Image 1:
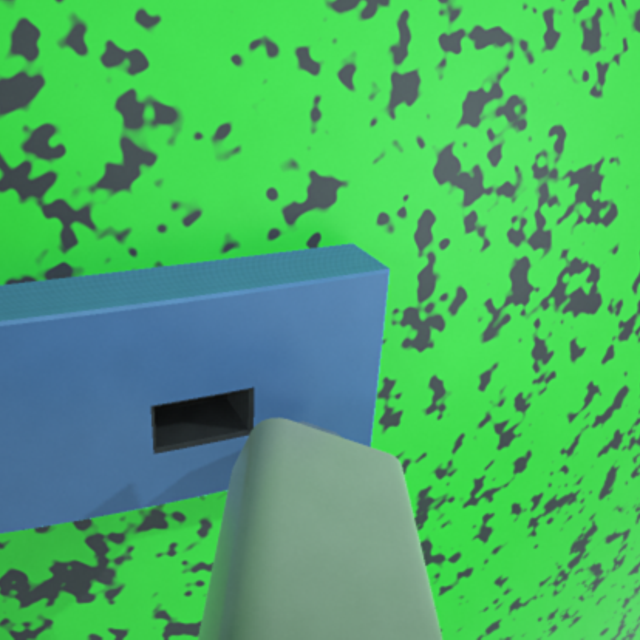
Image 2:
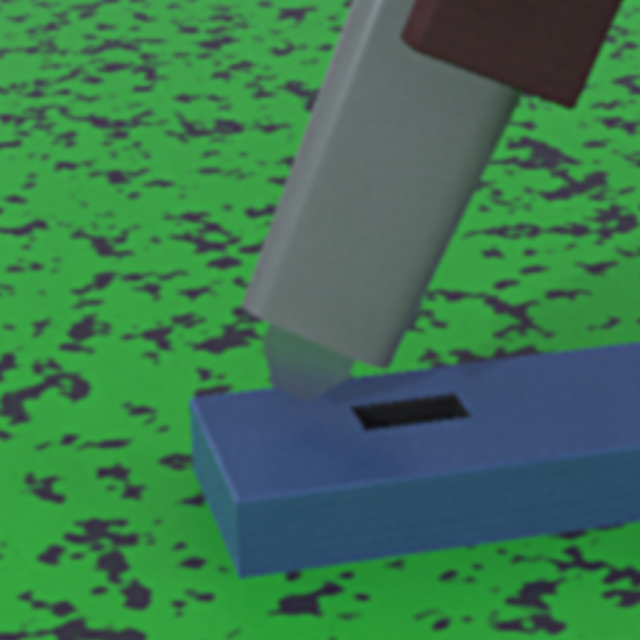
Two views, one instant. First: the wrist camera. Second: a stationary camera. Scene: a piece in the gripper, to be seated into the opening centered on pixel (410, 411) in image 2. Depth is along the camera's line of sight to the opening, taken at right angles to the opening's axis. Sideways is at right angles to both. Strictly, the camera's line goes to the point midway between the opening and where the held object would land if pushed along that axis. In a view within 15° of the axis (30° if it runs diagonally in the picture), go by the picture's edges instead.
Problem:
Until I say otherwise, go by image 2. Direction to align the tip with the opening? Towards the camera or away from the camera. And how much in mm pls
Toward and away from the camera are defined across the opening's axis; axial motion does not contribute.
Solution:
Away, 0.1 mm
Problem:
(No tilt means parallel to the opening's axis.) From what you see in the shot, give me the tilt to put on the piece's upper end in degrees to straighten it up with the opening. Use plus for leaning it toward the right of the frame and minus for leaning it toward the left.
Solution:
-24.3°
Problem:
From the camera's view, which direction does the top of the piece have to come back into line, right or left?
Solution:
Left
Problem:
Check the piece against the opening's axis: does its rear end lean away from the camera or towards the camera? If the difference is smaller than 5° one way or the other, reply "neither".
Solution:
Away
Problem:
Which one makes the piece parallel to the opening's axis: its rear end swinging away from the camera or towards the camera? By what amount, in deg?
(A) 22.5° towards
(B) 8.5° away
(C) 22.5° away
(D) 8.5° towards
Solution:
D
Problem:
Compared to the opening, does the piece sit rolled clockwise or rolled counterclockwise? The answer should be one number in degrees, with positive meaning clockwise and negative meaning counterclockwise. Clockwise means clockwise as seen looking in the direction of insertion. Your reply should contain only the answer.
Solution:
20.1
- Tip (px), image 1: [316, 432]
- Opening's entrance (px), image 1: [204, 421]
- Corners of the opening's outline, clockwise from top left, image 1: [155, 408], [250, 391], [249, 431], [157, 450]
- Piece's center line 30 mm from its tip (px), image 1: [318, 589]
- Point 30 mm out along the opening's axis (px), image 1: [295, 565]
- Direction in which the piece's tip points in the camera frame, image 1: [0.00, -0.36, 0.93]
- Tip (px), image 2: [291, 392]
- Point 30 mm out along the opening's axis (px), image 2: [406, 203]
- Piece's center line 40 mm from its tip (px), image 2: [407, 121]
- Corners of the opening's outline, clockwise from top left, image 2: [355, 407], [452, 395], [466, 415], [367, 428]
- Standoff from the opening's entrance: 3.5 mm
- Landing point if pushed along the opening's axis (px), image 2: [291, 415]
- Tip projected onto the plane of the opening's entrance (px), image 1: [305, 420]
